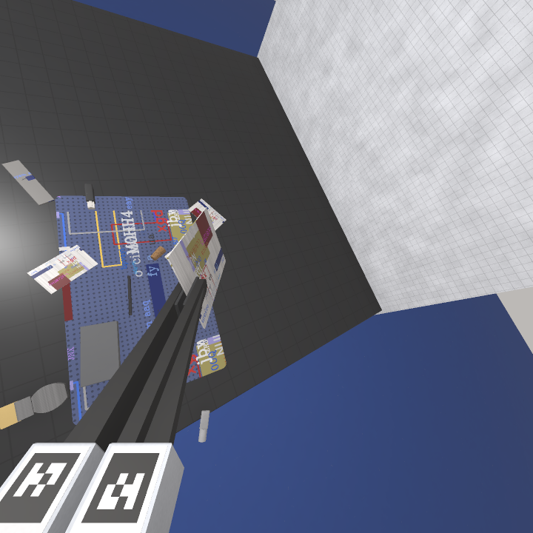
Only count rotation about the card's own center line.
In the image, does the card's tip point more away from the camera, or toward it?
Away

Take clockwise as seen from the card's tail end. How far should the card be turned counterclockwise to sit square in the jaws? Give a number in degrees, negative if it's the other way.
-12
